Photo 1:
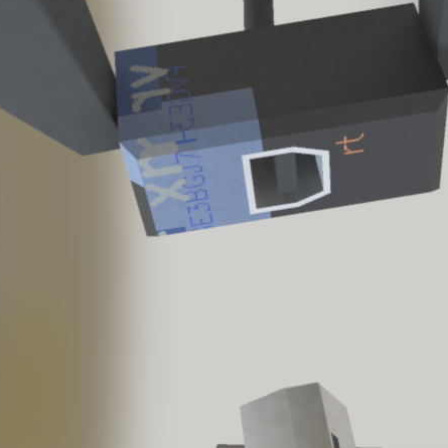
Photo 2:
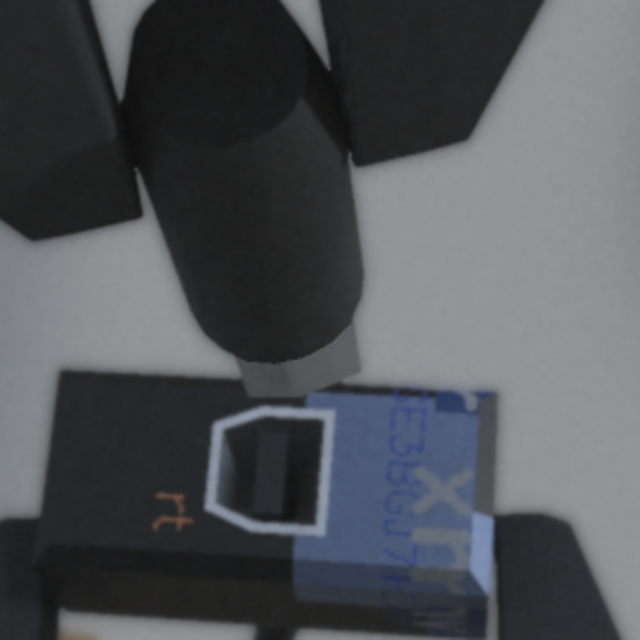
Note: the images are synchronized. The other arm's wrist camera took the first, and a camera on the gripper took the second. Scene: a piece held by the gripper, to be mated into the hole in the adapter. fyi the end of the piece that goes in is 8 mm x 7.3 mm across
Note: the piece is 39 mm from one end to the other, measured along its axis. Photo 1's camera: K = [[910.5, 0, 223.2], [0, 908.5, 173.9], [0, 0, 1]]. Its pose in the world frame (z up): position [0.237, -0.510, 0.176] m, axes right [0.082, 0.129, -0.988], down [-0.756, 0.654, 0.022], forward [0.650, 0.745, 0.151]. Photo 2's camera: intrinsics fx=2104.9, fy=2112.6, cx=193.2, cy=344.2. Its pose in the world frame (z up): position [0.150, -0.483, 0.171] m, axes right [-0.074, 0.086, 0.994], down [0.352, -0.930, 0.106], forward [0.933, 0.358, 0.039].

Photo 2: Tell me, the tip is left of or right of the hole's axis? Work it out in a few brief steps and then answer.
Tip at (287, 339), hole at (269, 469)
Gap along the axis ≈ 26.9 mm
Pushed straight in, it lands at (317, 470)
Its miss has a component of 45.7 px right
Scale that way ≈ 13.23 px/mm
Offset = 45.7 / 13.23 = 3.5 mm
So: right

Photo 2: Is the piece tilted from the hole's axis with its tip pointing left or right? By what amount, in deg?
1° right

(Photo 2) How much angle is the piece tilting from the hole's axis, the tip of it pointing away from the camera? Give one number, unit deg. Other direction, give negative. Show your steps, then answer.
If it were straight, the piece would be seen about 22° from end-on
It's seen about 20° from end-on
Its tail end leans 22 - 20 = 2° toward the camera, so its tip points away from the camera
So: 2

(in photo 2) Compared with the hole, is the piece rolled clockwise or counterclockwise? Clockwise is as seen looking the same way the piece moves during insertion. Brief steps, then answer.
Across its tip, its midline runs from (234, 359) to (341, 318)
Matched to the hole, that would run from (231, 336) to (344, 341)
So it's rolled about 25° counterclockwise
So: counterclockwise

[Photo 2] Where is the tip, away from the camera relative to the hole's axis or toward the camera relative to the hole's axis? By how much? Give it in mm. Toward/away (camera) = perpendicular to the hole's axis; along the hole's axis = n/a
1.0 mm toward
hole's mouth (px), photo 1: (287, 178)
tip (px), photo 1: (296, 407)
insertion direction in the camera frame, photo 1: [-0.11, -0.74, 0.67]
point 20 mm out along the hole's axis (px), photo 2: (242, 375)
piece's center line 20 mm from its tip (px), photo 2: (257, 216)
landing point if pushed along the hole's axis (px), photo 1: (255, 184)
